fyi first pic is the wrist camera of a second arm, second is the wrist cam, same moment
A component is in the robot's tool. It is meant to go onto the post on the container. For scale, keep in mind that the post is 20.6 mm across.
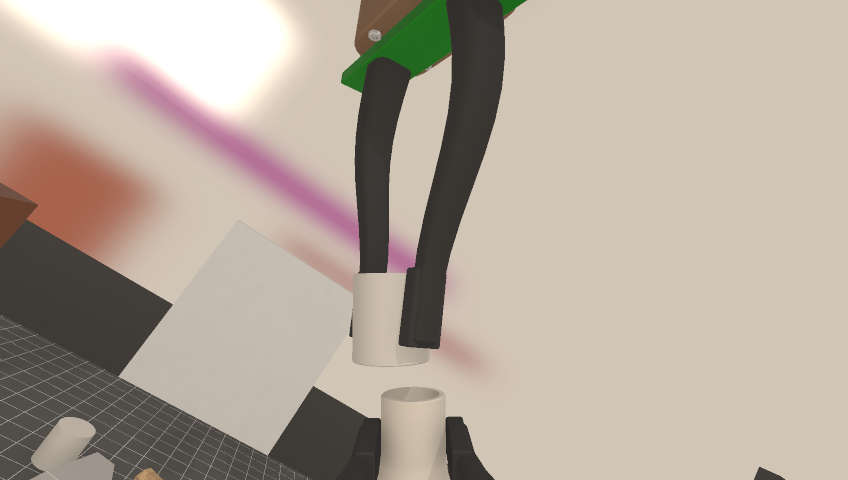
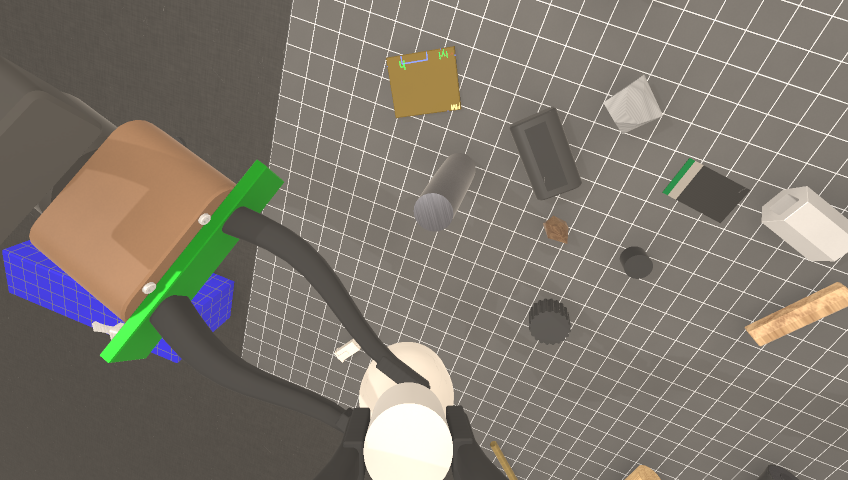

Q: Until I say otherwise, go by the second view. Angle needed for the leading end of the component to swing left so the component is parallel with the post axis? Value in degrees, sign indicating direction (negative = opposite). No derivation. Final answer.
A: 0.0
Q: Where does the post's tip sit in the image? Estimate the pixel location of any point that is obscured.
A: [406, 433]
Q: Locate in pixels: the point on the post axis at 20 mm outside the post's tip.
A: [406, 454]
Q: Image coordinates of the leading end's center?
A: [408, 419]
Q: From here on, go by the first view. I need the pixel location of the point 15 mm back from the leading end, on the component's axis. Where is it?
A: [391, 311]
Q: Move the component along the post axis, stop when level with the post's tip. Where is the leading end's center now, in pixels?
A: [391, 397]
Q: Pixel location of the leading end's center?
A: [391, 360]
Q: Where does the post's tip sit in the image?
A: [413, 393]
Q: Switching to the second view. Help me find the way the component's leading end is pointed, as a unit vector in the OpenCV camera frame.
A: [-0.04, 0.12, 0.99]
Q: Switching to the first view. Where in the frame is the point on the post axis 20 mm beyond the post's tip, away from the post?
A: [412, 330]
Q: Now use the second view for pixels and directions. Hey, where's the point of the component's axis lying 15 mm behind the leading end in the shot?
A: [408, 434]
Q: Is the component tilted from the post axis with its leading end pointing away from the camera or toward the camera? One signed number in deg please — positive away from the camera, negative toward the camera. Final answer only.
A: 0.0
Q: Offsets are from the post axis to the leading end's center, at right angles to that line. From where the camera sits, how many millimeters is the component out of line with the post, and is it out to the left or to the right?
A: 0.6 mm, to the right
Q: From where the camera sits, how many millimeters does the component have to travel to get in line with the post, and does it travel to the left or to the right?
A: 0.6 mm, to the left
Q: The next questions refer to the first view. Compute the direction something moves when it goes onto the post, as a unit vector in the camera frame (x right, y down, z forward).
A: [0.01, 0.99, -0.12]
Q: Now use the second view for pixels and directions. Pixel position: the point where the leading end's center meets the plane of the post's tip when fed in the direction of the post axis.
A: [408, 410]
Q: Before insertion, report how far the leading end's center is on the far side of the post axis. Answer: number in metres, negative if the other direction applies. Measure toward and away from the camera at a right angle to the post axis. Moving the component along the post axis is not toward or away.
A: -0.0079
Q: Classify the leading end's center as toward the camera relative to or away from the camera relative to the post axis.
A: Toward
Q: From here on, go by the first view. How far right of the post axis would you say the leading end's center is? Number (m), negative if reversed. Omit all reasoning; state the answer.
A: -0.0069
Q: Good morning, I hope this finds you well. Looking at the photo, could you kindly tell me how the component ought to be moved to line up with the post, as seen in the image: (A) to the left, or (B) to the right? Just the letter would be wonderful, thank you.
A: B
